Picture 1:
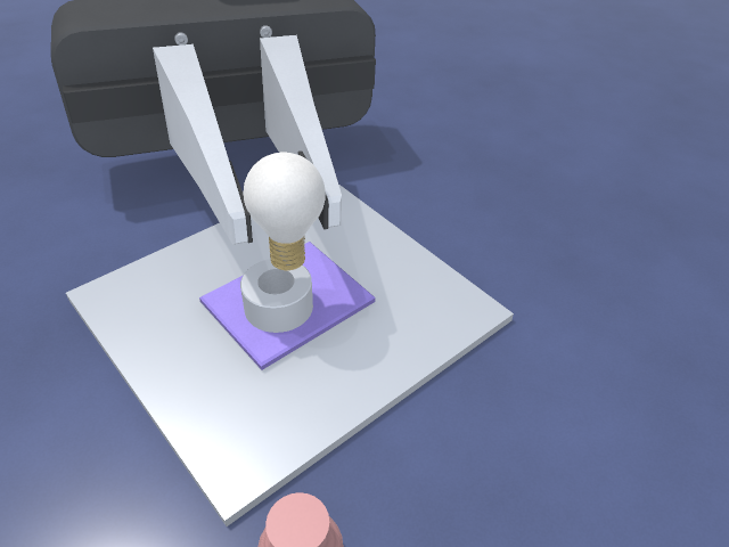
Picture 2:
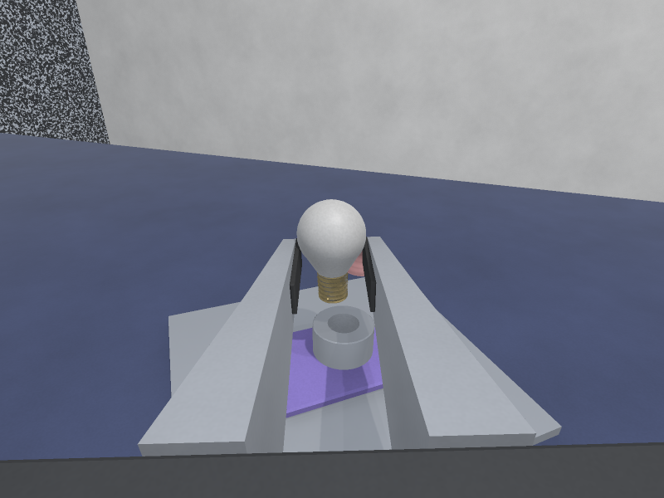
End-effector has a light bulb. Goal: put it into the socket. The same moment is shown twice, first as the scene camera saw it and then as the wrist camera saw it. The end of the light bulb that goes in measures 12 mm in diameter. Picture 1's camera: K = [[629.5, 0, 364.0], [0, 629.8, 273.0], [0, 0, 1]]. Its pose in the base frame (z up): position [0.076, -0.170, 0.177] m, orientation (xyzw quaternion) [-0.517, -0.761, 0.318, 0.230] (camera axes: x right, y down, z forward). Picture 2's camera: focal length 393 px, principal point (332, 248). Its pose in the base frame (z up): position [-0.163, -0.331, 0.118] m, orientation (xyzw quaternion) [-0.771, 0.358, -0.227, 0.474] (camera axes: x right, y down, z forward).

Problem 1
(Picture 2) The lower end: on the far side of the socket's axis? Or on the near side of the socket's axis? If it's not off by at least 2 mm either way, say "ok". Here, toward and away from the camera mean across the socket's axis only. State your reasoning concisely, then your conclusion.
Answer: Picture 2: lower end at (333, 295), socket at (343, 322)
Picture 1: lower end at (287, 259), socket at (276, 281)
Let g be the gap along the axis, d the offset away from picture 2's camera, and s the offset to the right in picture 2
s ≈ -4.4 mm
In picture 2 it looks 10.6 mm out along the axis: 0.8 g + 0.6 d + 0.01 s = 10.6
In picture 1 it looks 6.7 mm out along the axis: 0.72 g - 0.69 d - 0.09 s = 6.7
Solving: g = 11.3 mm, d = 2.7 mm
Final answer: far side

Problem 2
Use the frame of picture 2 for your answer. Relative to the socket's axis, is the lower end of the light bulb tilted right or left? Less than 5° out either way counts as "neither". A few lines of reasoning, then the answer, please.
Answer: Lower end at (333, 295)
30 mm back along its center line: (331, 226)
If it were straight, that would be at (334, 225)
The difference has a component of 2.7 px left
At about 2.77 px/mm, that's 2.7 / 2.77 = 1.0 mm
Its back end leans asin(1.0 / 30) = 2° that way, so its lower end points right
Final answer: neither
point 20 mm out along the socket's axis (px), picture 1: (271, 238)
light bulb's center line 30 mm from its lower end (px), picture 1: (284, 185)
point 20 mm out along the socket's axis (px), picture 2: (344, 280)
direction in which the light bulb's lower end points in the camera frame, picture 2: [0.02, 0.88, 0.47]
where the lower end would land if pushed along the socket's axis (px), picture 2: (332, 318)
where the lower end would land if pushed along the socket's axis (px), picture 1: (289, 283)

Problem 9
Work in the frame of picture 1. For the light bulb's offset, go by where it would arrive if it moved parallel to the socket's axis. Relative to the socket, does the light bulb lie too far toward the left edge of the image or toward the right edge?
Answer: It lies too far toward the right edge.

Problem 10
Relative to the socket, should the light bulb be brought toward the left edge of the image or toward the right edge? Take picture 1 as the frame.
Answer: It should be brought toward the left edge.
